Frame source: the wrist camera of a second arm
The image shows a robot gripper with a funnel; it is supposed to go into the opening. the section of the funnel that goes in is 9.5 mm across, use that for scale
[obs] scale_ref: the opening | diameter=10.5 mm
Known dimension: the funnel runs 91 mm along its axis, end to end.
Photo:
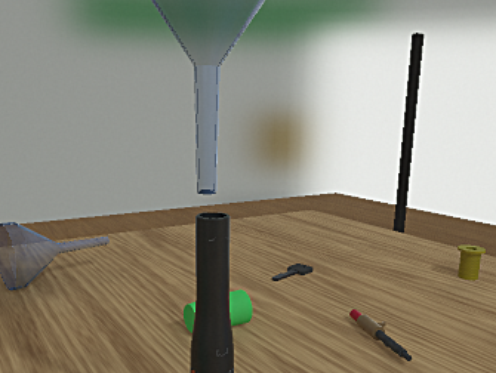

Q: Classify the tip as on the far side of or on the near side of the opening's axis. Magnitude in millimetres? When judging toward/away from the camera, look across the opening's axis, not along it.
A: Can't tell exactly from this view: somewhere between 1.0 mm to the far side and 14.0 mm to the far side. I'd look again from closer, or from another side.
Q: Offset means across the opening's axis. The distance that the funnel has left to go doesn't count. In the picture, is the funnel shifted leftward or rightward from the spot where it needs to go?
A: It's shifted leftward.
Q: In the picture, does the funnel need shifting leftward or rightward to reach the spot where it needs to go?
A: It needs shifting rightward.
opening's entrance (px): (212, 215)
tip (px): (206, 192)
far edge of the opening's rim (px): (212, 212)
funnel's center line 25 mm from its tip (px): (206, 127)
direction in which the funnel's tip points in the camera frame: [-0.02, 0.97, 0.24]
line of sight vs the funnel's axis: 81°
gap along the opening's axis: 8.0 mm
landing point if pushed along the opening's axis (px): (206, 213)
